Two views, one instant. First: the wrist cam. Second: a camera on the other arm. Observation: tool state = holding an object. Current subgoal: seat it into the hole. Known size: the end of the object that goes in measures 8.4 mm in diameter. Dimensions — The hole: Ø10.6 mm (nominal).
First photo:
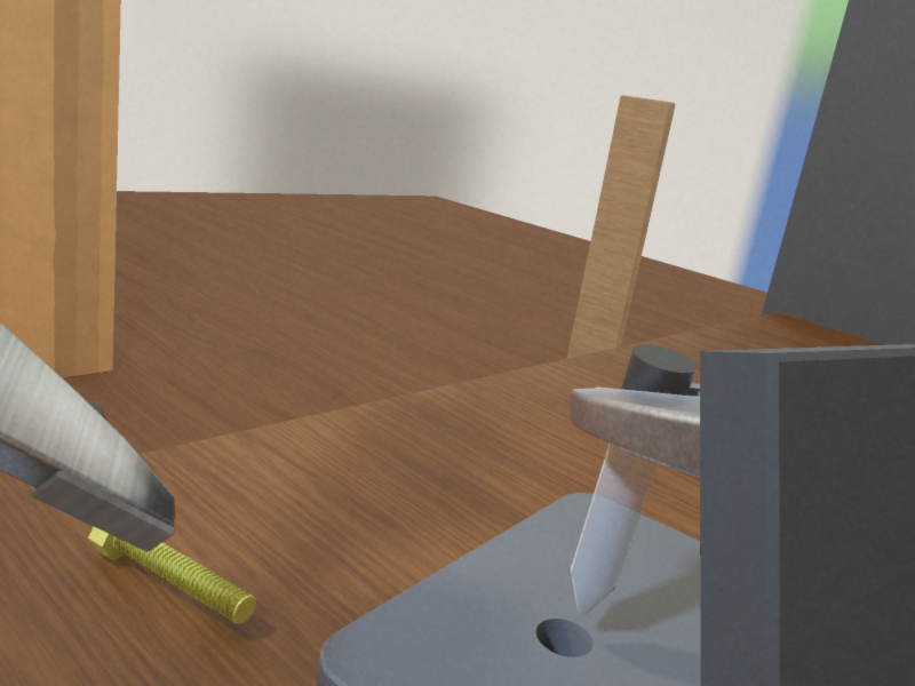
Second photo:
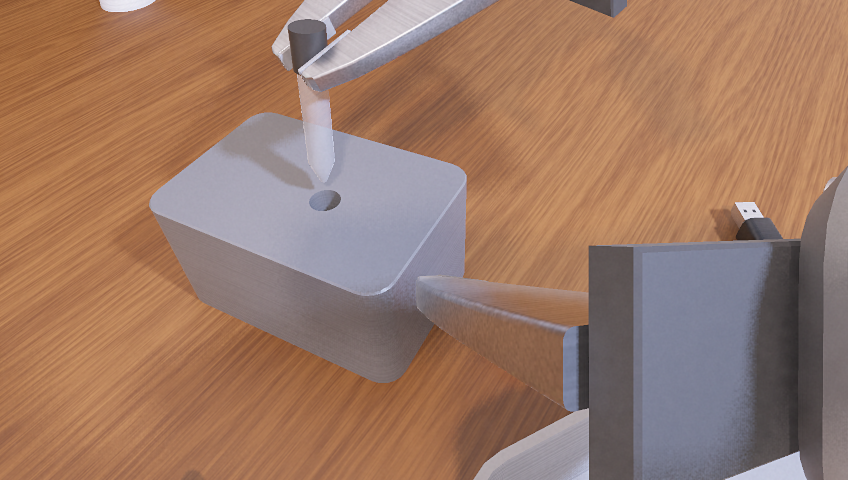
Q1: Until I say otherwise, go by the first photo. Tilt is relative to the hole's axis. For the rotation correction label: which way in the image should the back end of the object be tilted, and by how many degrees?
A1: Left, 4°

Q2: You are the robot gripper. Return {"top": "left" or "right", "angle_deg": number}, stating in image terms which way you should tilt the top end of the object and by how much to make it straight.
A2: {"top": "left", "angle_deg": 4}
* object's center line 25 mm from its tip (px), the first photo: (620, 493)
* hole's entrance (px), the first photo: (564, 637)
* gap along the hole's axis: 6.8 mm
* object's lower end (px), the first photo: (582, 609)
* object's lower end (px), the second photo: (323, 180)

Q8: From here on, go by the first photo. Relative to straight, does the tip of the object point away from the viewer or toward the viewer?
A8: away

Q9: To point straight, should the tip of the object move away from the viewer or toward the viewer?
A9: toward
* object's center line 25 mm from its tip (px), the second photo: (316, 111)

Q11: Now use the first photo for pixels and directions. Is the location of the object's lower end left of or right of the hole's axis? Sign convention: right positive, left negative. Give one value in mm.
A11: 2.1

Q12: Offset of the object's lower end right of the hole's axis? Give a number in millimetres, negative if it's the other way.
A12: 2.1
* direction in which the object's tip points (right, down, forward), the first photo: [-0.20, 0.91, 0.38]
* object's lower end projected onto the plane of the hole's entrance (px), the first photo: (575, 641)
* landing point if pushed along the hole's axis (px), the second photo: (327, 196)
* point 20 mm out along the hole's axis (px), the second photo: (314, 151)
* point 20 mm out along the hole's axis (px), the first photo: (586, 542)
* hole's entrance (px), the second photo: (325, 200)
